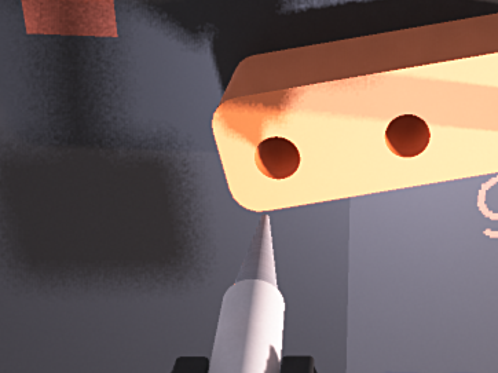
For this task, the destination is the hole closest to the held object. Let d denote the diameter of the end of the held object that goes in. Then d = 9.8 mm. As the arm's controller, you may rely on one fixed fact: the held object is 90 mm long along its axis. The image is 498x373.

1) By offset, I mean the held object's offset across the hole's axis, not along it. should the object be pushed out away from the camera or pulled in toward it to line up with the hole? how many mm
pulled in toward the camera, 3 mm

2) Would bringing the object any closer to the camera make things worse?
No

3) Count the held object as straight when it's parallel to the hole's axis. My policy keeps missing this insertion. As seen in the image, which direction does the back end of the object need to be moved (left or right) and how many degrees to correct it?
Left, 2 degrees
